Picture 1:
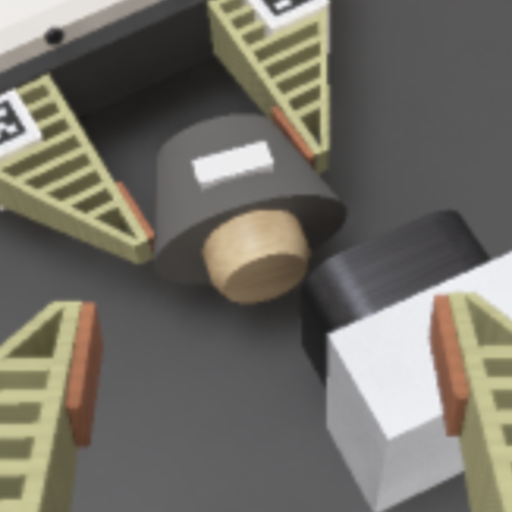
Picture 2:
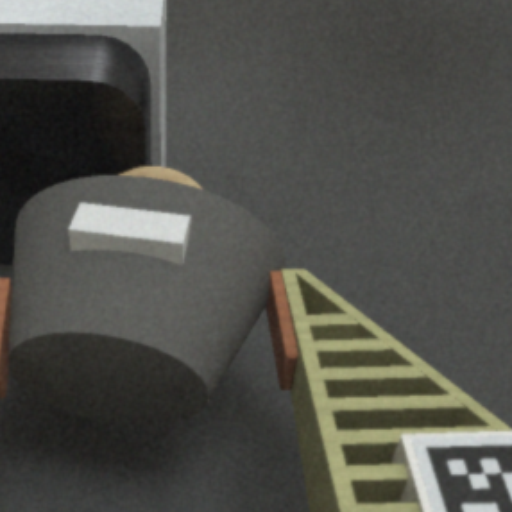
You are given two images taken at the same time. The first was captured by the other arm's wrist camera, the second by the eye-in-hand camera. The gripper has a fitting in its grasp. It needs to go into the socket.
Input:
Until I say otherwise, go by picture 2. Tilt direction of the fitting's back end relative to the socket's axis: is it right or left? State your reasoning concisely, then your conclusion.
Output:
Leading end at (159, 212)
30 mm back along its center line: (122, 330)
If it were straight, that would be at (150, 332)
The difference has a component of 27.5 px left
At about 6.4 px/mm, that's 27.5 / 6.4 = 4.3 mm
Its back end leans asin(4.3 / 30) = 8° that way, so its leading end points right
Answer: left

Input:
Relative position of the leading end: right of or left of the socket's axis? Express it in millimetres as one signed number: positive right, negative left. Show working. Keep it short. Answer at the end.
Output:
Leading end at (159, 212), socket at (52, 169)
Gap along the axis ≈ 12.0 mm
Pushed straight in, it lands at (162, 173)
Its miss has a component of 109.4 px right
Scale that way ≈ 5.22 px/mm
Offset = 109.4 / 5.22 = 21.0 mm
Answer: 21.0
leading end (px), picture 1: (265, 278)
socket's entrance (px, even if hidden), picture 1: (371, 282)
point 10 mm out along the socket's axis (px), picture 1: (351, 249)
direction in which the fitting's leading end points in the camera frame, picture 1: [0.30, 0.85, -0.44]
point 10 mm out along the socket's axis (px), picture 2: (44, 201)
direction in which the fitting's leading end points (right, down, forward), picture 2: [0.20, -0.69, 0.70]
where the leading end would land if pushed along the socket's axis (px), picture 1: (288, 320)
